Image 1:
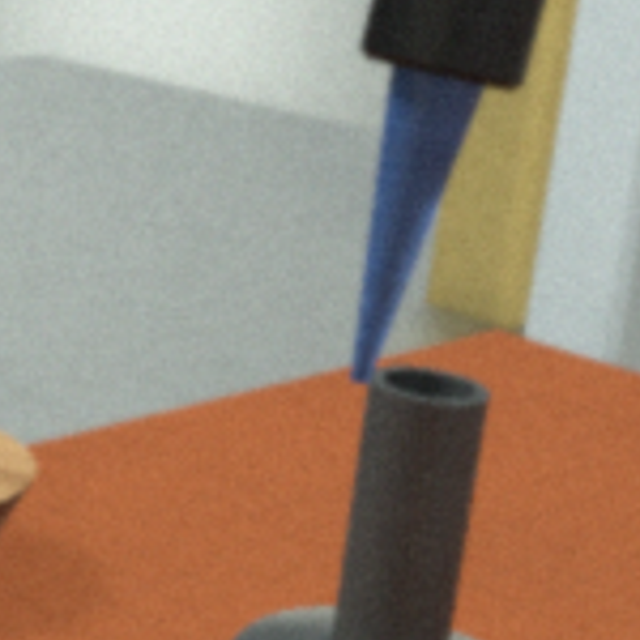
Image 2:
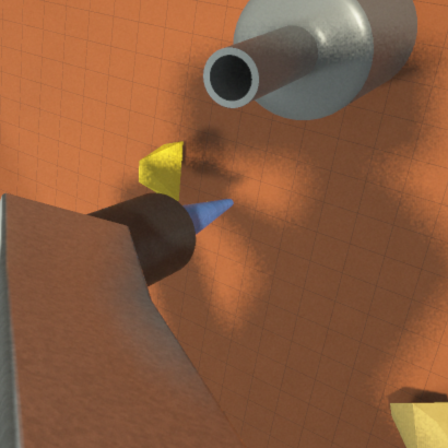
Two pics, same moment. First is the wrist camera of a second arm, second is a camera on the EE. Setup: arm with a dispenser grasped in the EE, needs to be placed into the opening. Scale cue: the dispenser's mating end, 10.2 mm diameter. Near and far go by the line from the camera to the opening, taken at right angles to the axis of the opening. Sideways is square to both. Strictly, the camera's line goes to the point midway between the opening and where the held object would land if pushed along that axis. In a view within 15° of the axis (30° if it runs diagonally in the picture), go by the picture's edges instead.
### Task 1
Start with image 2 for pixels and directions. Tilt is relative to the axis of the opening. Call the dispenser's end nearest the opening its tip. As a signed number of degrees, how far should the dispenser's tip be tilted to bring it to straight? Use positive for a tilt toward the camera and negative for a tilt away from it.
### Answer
+7°

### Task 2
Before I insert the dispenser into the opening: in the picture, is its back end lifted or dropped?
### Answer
Lifted

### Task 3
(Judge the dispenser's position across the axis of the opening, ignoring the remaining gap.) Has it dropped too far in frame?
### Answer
Yes

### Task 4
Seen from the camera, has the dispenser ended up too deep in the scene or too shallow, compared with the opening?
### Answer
Too deep

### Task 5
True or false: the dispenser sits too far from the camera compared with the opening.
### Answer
True

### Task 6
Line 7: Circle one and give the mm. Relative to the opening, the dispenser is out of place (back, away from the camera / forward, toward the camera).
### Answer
Back, away from the camera, 12.4 mm
